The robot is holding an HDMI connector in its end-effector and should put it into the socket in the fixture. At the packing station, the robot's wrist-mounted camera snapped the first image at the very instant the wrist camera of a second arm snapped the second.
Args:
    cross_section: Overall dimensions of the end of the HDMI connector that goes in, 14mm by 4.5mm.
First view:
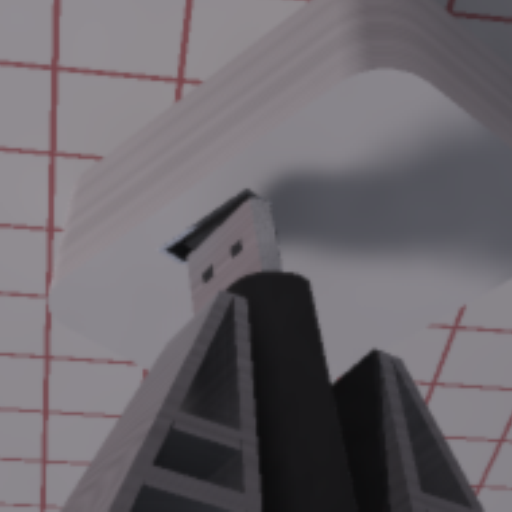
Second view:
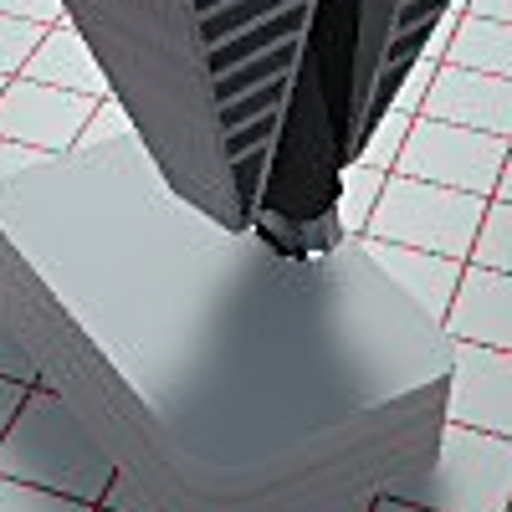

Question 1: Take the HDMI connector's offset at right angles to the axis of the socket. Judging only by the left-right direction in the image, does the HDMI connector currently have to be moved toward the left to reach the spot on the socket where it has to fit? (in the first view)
Yes
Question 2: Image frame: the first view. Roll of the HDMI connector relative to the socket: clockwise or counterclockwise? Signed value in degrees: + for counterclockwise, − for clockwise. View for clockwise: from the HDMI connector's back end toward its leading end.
12.1
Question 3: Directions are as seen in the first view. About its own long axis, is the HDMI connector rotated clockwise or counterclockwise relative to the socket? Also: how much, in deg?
counterclockwise, 12.1°
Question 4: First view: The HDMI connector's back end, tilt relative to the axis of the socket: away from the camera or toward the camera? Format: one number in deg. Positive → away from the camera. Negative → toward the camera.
11.0
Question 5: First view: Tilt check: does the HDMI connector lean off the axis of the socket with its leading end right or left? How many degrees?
left, 11.9°
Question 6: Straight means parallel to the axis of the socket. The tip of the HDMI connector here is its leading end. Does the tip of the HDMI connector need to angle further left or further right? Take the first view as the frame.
Further right
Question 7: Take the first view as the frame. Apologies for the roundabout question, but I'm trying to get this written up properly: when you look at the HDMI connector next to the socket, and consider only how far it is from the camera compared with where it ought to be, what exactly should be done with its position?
Move it farther from the camera
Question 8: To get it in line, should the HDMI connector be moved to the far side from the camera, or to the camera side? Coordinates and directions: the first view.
To the far side from the camera, 3 mm.
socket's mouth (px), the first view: (219, 231)
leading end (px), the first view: (233, 228)
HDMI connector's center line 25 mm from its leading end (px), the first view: (270, 462)
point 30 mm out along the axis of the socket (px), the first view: (200, 496)
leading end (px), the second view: (294, 228)
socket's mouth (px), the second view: (273, 226)
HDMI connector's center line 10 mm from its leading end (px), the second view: (282, 178)
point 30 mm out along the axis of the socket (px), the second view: (288, 47)
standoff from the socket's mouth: 2 mm
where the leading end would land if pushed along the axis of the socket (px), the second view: (293, 238)
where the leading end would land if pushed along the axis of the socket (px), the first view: (233, 215)
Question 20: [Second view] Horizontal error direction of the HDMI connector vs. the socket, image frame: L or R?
R
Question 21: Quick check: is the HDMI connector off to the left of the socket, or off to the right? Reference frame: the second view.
It's off to the right.
